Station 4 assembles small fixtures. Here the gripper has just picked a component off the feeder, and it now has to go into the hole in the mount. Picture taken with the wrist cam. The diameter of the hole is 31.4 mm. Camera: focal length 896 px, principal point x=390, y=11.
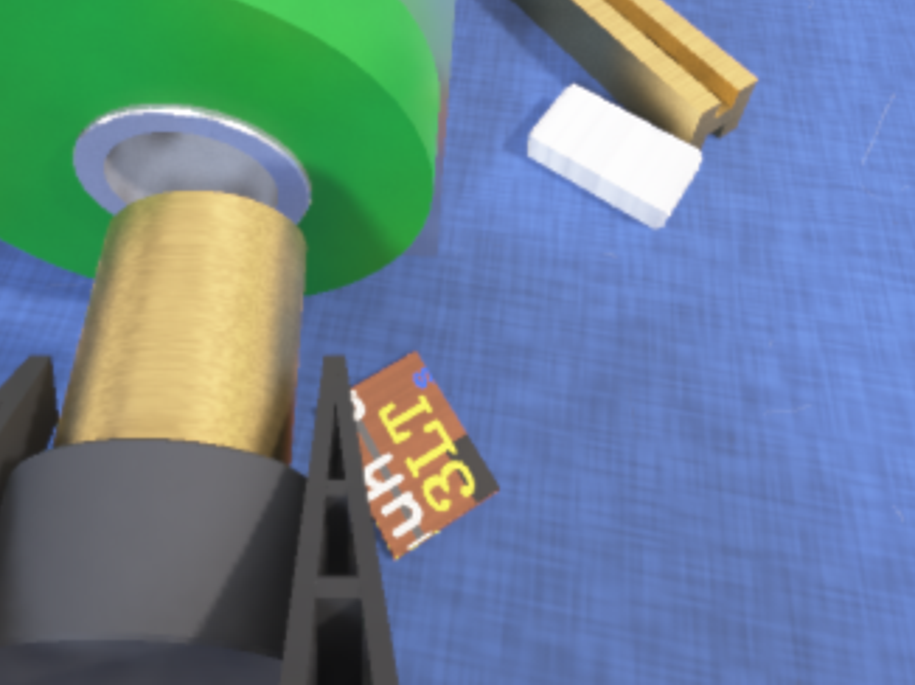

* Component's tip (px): x=207, y=246
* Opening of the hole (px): x=191, y=185
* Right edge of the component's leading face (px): x=304, y=260
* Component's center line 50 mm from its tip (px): x=145, y=631
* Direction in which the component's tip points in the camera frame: [0.00, -0.71, 0.71]
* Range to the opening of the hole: 16.7 cm
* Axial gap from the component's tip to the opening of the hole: 17.7 mm
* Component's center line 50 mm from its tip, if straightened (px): x=108, y=630
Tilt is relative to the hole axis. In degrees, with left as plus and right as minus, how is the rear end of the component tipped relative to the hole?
-5°
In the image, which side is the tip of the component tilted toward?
Left
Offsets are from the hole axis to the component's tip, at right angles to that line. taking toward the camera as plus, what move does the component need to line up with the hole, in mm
-12.9 mm
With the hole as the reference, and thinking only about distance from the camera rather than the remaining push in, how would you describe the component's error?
Closer to the camera than the target
